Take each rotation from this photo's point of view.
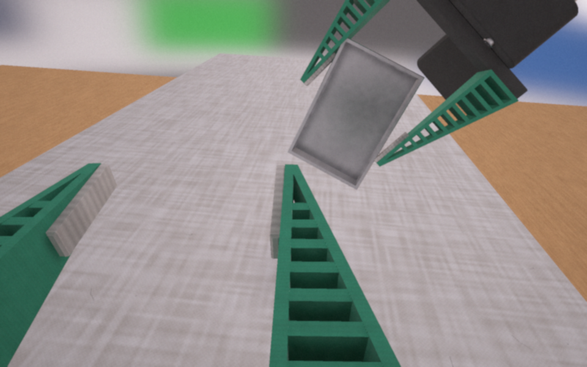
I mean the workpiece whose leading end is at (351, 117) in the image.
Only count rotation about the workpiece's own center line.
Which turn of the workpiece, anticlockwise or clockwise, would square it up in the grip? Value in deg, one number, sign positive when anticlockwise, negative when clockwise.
-19
